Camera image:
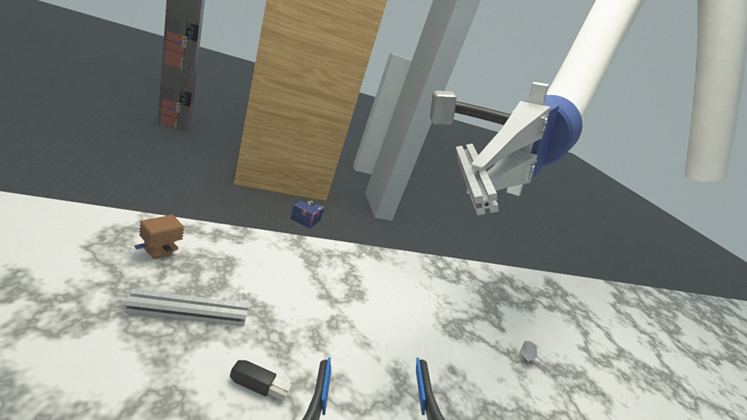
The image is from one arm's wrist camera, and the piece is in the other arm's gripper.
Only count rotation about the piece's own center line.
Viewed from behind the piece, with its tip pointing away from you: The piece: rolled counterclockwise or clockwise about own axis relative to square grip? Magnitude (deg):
16.5 degrees clockwise
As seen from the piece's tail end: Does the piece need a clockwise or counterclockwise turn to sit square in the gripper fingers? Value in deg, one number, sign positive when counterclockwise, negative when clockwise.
16.5
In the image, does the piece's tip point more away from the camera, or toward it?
toward
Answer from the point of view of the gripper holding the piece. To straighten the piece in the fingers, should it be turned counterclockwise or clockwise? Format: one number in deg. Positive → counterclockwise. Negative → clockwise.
16.5
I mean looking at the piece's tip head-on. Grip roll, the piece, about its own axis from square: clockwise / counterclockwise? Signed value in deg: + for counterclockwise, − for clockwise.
16.5
